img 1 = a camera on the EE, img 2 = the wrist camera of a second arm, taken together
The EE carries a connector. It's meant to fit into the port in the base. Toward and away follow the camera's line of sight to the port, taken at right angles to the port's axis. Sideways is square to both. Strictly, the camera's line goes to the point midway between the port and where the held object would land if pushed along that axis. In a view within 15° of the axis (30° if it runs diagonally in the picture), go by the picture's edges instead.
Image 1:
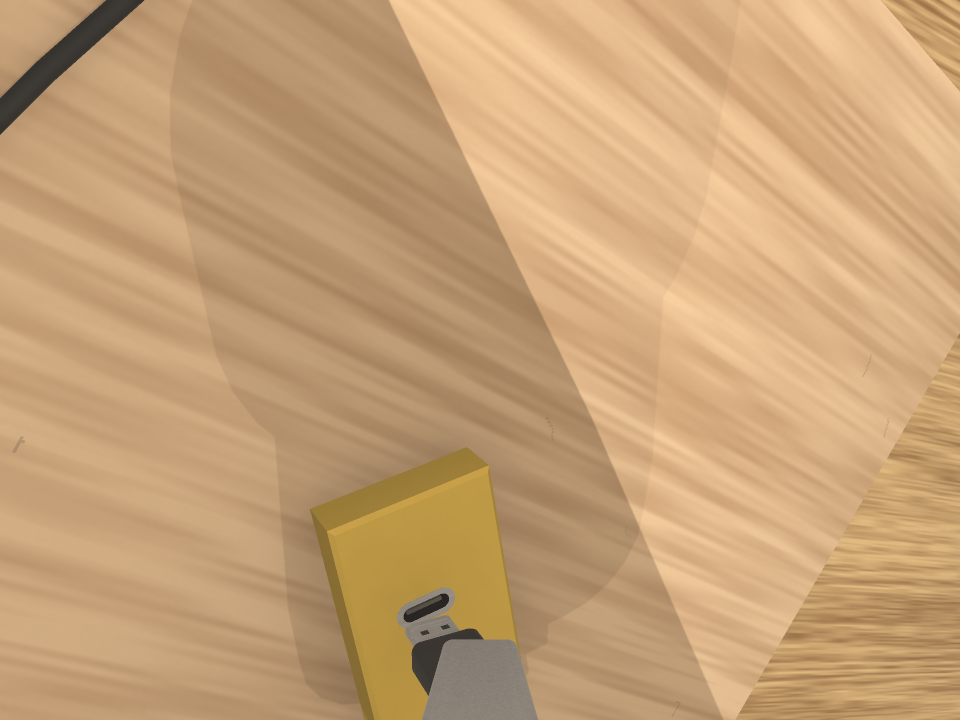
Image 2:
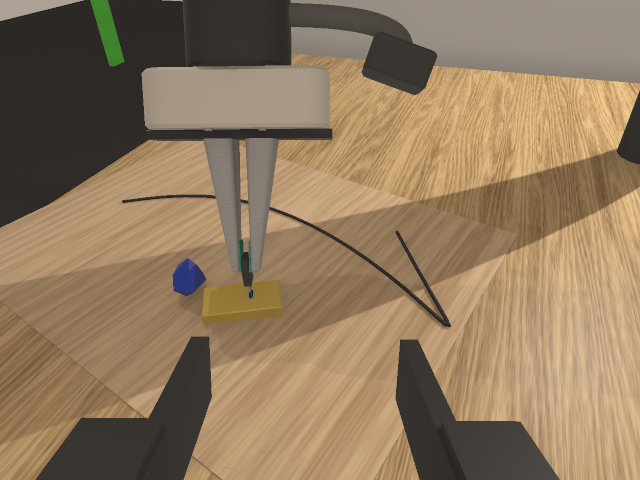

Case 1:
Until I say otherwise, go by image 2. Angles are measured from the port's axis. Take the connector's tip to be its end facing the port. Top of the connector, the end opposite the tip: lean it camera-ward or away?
Camera-ward

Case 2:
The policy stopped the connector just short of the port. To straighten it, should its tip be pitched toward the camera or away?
Its tip should be pitched away from the camera.

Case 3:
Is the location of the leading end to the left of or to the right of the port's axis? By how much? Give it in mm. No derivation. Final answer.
Left, 0.3 mm

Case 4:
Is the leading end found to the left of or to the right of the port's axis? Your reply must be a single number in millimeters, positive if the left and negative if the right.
0.3

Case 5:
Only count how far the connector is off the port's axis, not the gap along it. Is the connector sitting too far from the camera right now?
Yes

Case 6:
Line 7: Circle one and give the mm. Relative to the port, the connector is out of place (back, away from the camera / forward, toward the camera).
Back, away from the camera, 1.7 mm

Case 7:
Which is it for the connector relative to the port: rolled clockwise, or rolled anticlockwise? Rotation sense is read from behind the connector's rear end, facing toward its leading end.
Clockwise

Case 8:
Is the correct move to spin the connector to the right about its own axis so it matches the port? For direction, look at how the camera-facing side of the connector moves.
Yes
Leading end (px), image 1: [427, 625]
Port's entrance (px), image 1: [426, 607]
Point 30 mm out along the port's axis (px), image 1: [513, 712]
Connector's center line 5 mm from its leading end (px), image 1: [439, 641]
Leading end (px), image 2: [249, 289]
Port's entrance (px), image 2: [251, 294]
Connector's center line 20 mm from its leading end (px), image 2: [246, 267]
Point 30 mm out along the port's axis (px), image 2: [246, 262]
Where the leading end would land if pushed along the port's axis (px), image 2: [250, 292]
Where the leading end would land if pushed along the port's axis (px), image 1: [418, 613]
